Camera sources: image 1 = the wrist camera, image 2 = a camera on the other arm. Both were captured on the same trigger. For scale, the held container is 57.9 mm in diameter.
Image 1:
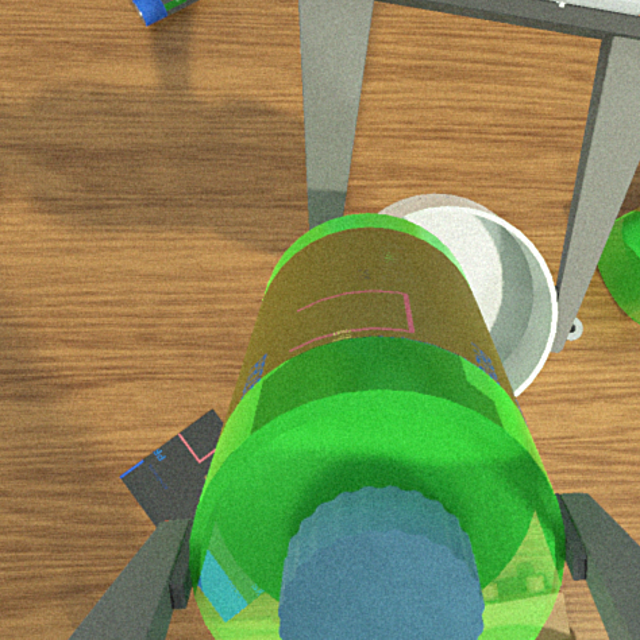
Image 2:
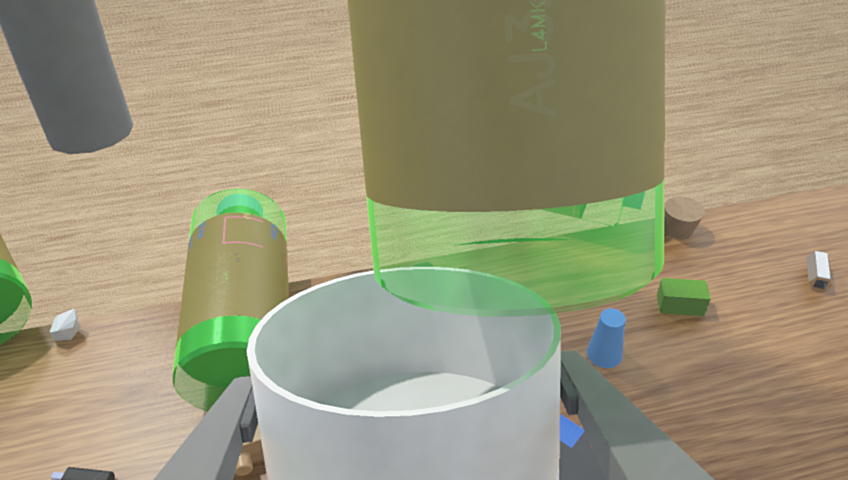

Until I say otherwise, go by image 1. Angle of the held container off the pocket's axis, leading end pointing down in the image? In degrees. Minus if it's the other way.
-6
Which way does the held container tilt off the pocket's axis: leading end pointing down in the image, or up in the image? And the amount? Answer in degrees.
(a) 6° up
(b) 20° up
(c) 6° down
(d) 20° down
a
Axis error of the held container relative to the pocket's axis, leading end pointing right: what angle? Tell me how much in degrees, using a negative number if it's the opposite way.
0
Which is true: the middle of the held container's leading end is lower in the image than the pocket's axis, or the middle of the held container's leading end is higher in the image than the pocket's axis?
higher
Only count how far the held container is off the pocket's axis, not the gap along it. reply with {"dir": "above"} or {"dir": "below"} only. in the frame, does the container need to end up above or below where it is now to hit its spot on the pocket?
{"dir": "below"}
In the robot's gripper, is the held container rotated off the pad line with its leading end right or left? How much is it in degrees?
0°
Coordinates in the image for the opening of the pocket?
(448, 316)
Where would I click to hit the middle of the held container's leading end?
(368, 313)
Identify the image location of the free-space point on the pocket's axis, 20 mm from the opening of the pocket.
(455, 332)
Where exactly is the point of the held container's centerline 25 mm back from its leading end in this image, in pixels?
(370, 344)
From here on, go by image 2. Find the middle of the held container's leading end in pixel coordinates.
(515, 270)
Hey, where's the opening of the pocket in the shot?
(404, 326)
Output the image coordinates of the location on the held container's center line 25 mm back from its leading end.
(509, 149)
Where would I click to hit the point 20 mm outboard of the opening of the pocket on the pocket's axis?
(398, 236)
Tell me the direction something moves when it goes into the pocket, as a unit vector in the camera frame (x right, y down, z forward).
[0.05, 0.94, 0.34]
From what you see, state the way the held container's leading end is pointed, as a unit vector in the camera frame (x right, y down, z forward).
[0.07, 0.97, 0.23]
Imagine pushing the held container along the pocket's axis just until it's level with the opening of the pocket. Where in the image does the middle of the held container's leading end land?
(515, 316)
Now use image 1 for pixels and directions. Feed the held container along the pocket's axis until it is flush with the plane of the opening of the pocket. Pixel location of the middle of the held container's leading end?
(368, 305)
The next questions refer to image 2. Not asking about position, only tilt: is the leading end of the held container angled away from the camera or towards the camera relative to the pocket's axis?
towards
